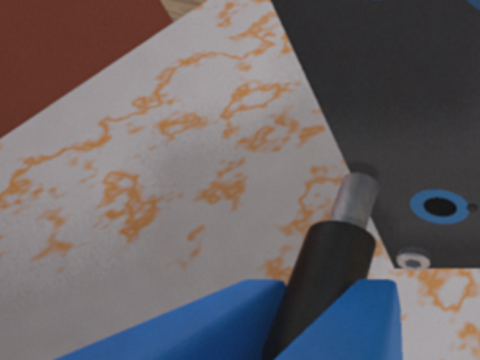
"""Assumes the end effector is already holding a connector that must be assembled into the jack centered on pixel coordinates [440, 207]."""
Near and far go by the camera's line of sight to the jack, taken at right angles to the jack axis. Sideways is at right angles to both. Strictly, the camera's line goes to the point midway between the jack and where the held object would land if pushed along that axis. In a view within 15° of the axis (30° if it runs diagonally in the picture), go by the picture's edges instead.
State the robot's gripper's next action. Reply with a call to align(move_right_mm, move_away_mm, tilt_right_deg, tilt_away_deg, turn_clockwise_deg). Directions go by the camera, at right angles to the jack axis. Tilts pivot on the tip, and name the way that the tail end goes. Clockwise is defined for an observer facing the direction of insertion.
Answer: align(13.5, 11.5, 0, 0, 0)
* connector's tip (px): [361, 179]
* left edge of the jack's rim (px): [423, 203]
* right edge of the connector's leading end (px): [374, 182]
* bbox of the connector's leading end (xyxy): [349, 172, 374, 187]
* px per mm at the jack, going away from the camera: 3.2
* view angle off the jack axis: 55°
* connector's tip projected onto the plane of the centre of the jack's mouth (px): [371, 151]
